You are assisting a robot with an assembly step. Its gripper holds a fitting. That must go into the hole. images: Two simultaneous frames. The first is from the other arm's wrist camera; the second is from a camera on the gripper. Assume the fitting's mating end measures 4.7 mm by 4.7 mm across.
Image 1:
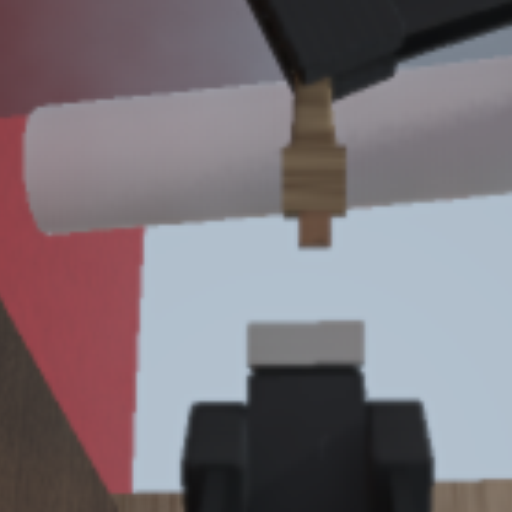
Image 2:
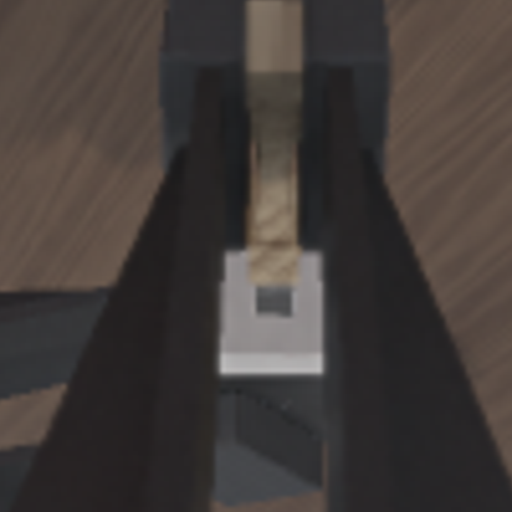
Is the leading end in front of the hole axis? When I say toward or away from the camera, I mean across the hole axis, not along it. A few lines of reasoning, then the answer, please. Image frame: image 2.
Image 2: leading end at (274, 268), hole at (274, 298)
Image 1: leading end at (314, 246), hole at (305, 327)
Let g be the gap along the axis, d the offset away from image 2's camera, and s the offset to the right in image 2
s ≈ -0.1 mm
In image 2 it looks 3.7 mm out along the axis: 0.43 g + 0.9 d = 3.7
In image 1 it looks 12.0 mm out along the axis: 0.99 g - 0.11 s = 12.0
Solving: g = 12.1 mm, d = -1.7 mm
Answer: yes
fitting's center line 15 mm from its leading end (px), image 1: (313, 149)
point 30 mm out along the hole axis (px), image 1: (302, 131)
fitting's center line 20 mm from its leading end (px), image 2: (274, 188)
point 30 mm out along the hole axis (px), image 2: (276, 185)
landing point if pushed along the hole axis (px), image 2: (273, 309)
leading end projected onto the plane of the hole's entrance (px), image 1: (316, 327)
